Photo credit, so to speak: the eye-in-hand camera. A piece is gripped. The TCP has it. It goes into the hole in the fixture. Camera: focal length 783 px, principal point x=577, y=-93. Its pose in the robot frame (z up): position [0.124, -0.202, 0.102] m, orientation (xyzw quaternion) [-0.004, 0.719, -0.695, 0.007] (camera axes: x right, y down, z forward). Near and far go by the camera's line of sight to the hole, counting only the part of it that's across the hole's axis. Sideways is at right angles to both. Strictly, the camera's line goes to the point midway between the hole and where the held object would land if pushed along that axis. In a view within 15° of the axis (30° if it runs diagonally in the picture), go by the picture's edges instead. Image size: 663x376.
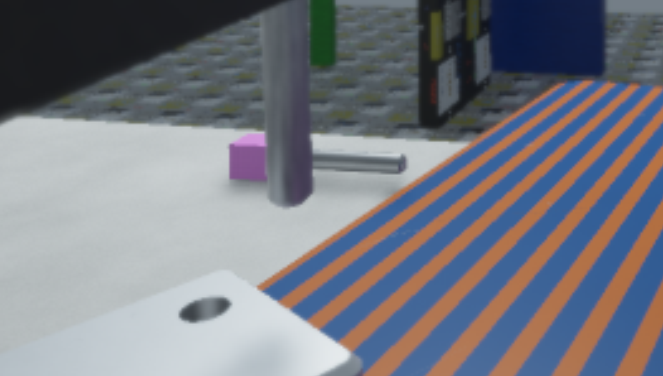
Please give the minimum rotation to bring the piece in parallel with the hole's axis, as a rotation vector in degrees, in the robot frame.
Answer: [2, 0, 0]

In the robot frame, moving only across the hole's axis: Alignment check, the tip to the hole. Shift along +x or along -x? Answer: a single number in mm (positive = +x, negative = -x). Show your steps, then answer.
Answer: Move right ≈ -12.5 mm, along [-0.91, -0.41, 0.00]
Move farther from the camera ≈ 3.6 mm, along [0.41, -0.91, 0.00]
x: -12.5 × -0.91 + 3.6 × 0.41 = 12.9 mm
=> 12.9

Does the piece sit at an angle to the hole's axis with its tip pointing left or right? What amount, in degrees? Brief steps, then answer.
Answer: Tip at x=291, y=201
30 mm back along its center line: x=283, y=10
If it were straight, that would be at x=287, y=9
The difference has a component of 3.9 px left
At about 6.95 px/mm, that's 3.9 / 6.95 = 0.6 mm
Its tail end leans asin(0.6 / 30) = 1° that way, so its tip points right
=> Right, 1°

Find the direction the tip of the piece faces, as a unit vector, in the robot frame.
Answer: [0.00, -0.04, -1.00]

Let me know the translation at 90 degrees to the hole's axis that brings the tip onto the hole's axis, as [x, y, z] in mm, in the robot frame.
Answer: [12.9, 1.8, 0.0]

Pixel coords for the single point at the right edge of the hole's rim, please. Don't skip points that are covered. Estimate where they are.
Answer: x=231, y=303

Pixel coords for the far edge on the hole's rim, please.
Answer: x=206, y=297

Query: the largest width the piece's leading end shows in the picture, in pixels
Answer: 31 px

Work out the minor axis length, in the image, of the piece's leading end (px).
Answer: 12 px

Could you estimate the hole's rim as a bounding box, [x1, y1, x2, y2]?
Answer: [178, 296, 231, 322]

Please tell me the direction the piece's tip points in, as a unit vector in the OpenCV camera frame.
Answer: [0.01, 1.00, 0.07]

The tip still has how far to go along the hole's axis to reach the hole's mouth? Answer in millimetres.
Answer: 16.1 mm

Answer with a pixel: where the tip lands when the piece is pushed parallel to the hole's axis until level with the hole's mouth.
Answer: x=292, y=303

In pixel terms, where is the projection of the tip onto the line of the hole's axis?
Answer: x=202, y=205
